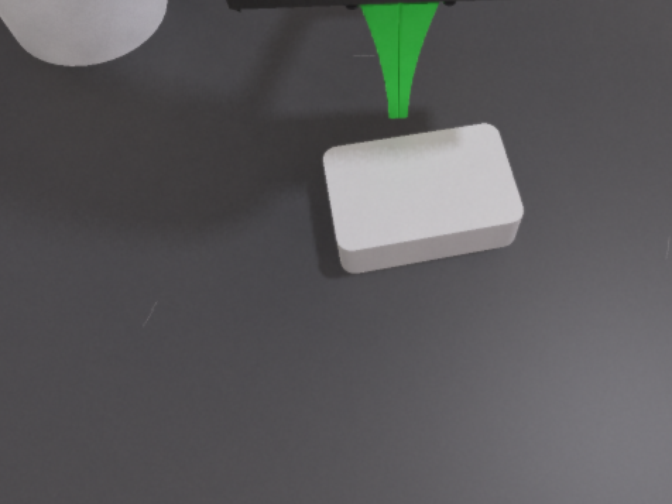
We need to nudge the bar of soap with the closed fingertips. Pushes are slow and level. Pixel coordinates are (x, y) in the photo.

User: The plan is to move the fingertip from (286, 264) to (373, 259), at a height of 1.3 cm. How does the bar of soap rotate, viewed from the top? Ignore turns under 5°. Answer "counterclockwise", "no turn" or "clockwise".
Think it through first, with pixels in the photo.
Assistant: In the photo, it goes mostly right.
The center of mass is at (421, 197).
The push's line passes below the center of mass.
Pushing right, below the center of mass, turns it counterclockwise.
Answer: counterclockwise
